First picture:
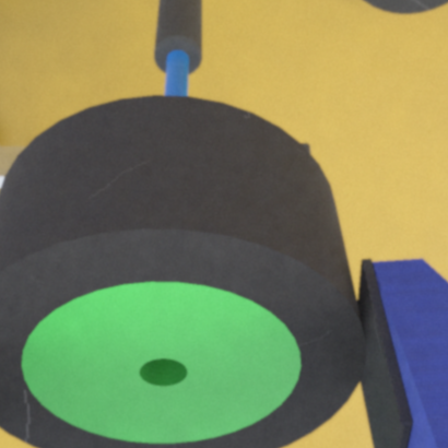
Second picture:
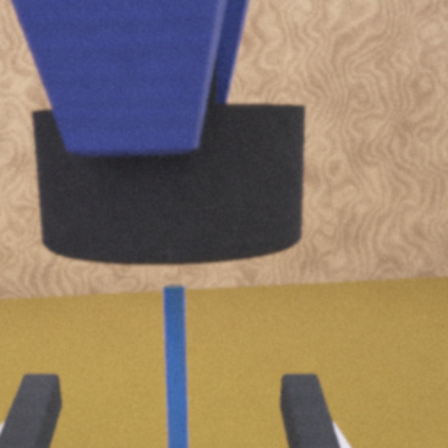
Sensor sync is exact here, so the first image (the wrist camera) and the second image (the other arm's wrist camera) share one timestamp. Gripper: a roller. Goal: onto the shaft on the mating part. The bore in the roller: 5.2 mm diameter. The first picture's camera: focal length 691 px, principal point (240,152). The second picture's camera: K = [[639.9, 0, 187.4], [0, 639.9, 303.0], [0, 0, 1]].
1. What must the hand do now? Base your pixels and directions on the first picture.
It's lined up and straight, so slide it straight on.

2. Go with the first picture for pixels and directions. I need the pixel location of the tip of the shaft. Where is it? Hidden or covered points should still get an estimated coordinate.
(172,188)

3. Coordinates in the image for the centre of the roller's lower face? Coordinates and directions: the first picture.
(170,229)

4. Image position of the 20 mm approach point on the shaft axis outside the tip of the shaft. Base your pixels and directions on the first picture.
(166,301)

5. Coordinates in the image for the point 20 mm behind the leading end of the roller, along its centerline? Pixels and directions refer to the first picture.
(164,359)

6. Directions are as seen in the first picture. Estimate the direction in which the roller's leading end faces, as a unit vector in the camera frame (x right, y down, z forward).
[-0.05, -0.63, 0.77]

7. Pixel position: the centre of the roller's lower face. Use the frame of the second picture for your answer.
(172,240)

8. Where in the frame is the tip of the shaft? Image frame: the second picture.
(173,285)

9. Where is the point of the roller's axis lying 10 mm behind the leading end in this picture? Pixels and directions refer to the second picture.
(171,181)

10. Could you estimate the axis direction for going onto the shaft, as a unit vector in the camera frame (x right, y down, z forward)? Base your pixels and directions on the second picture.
[0.02, 0.97, 0.26]

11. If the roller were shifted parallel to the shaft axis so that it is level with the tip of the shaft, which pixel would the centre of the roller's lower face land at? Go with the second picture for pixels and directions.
(173,285)

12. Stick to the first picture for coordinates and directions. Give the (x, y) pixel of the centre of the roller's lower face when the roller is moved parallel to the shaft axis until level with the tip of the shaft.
(172,188)
